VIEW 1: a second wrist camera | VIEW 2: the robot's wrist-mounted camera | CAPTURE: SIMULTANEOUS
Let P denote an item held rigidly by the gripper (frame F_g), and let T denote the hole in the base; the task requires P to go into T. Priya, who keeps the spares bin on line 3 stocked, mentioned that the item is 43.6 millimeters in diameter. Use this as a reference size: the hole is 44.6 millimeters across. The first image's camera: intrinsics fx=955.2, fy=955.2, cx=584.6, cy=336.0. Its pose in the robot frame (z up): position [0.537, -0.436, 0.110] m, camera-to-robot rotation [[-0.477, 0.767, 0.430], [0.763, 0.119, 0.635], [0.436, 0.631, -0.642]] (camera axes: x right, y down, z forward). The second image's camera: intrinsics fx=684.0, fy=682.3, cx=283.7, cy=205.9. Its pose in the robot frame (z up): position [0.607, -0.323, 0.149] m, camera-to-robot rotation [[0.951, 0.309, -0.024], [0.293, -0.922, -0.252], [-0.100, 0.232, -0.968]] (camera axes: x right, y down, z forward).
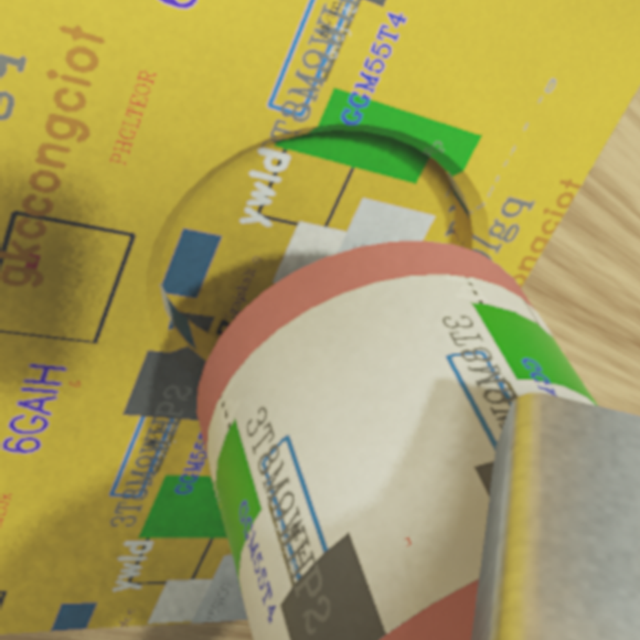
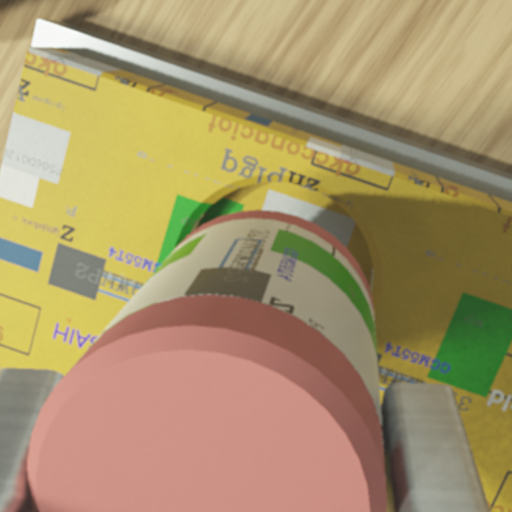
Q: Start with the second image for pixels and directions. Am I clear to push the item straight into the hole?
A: Yes. It's lined up and straight, so slide it straight in.
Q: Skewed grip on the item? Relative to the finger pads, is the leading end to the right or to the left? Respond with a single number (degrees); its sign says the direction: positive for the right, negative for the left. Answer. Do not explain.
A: 5
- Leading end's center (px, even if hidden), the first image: [374, 371]
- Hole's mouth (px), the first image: [331, 276]
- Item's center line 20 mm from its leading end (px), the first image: [425, 485]
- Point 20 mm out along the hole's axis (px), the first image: [372, 368]
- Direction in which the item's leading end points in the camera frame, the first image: [-0.44, -0.63, 0.64]
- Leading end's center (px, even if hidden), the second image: [264, 312]
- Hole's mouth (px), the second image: [275, 278]
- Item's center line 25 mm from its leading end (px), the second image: [244, 370]
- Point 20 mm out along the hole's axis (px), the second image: [264, 311]
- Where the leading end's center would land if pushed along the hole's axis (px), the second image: [275, 278]
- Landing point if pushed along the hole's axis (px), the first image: [331, 277]
